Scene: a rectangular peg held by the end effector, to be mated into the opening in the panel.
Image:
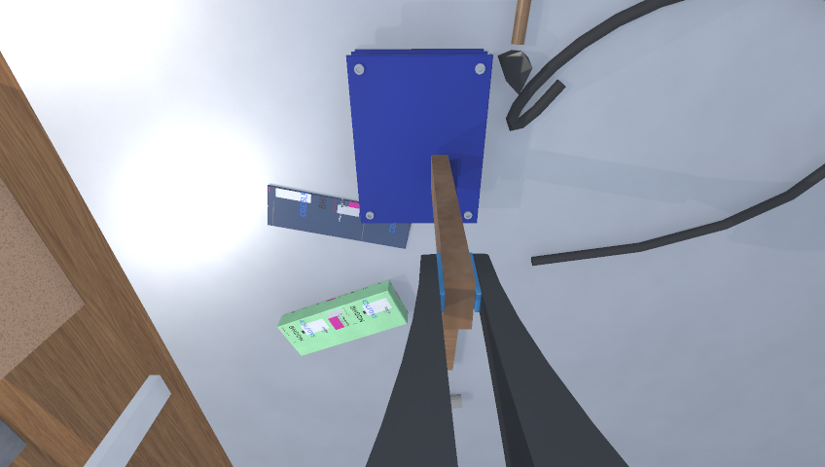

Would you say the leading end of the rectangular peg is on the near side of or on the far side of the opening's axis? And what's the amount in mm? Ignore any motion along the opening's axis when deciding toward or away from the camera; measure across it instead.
6 mm to the near side

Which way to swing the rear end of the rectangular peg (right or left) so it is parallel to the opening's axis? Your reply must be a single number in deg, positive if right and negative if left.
0

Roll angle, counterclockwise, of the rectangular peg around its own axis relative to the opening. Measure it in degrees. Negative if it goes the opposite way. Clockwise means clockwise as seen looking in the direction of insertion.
1

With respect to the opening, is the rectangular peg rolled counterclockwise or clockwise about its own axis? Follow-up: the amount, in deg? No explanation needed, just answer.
1° counterclockwise
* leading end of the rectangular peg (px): [439, 171]
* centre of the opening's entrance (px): [449, 177]
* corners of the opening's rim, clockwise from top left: [440, 160], [459, 160], [457, 193], [439, 193]
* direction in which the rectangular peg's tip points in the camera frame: [0.01, -0.52, 0.85]
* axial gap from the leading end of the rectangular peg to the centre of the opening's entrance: 4 mm
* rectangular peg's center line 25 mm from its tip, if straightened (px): [442, 192]
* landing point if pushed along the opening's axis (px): [438, 168]
